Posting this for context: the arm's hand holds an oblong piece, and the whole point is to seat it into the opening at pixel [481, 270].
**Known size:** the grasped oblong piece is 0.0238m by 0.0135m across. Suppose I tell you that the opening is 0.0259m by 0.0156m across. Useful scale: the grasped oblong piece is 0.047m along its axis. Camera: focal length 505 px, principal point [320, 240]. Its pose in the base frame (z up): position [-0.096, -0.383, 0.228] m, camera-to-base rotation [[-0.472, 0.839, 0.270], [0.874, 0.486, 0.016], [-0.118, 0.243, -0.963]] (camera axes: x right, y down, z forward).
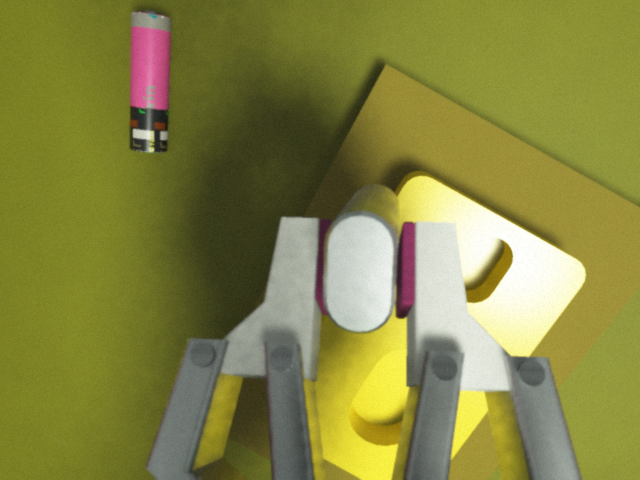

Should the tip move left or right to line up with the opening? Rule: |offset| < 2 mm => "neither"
Right

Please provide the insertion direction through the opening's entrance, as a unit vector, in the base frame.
[0.00, 0.00, -1.00]

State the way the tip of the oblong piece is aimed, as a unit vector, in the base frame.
[0.00, 0.05, -1.00]

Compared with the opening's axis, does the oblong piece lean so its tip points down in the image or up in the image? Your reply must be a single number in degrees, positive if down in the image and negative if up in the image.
2

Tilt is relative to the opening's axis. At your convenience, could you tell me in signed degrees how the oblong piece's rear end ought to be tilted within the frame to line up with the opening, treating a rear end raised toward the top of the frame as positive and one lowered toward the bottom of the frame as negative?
-2°

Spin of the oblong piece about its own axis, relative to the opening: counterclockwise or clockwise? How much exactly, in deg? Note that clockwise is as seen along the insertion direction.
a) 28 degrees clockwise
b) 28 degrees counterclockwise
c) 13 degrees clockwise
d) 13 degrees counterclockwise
b

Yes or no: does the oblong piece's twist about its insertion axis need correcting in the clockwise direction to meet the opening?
Yes

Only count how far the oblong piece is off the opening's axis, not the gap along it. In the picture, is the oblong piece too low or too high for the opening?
It's too high in the picture.

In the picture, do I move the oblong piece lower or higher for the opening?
Move it lower in the picture.

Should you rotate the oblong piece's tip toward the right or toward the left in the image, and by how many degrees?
Toward the left, 3°

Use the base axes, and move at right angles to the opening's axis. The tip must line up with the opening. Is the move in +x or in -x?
+x

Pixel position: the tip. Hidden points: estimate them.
[374, 227]

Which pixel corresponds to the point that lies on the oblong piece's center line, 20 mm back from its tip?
[369, 243]

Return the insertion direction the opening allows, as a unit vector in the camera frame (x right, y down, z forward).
[0.12, -0.24, 0.96]

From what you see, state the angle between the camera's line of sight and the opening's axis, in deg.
20

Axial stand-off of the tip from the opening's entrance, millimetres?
38.3 mm

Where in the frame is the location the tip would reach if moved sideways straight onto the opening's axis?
[508, 312]

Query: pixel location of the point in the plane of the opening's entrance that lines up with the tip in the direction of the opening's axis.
[375, 202]
